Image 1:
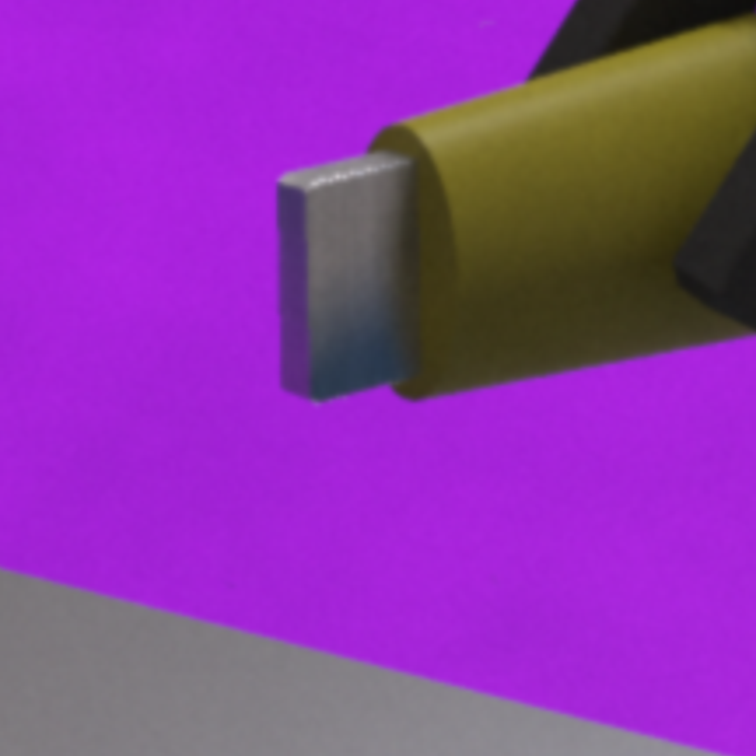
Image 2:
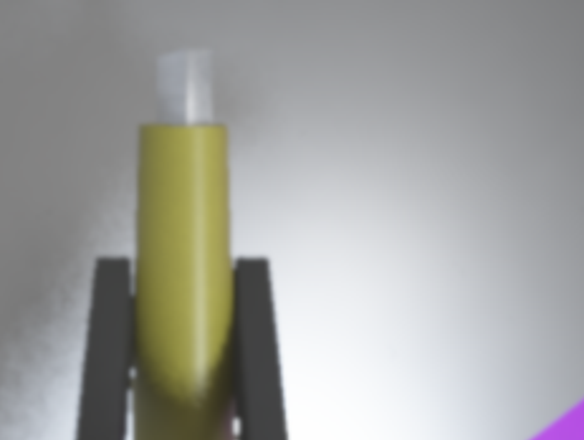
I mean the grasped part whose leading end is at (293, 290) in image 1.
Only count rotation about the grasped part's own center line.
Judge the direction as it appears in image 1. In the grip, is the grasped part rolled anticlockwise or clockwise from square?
anticlockwise
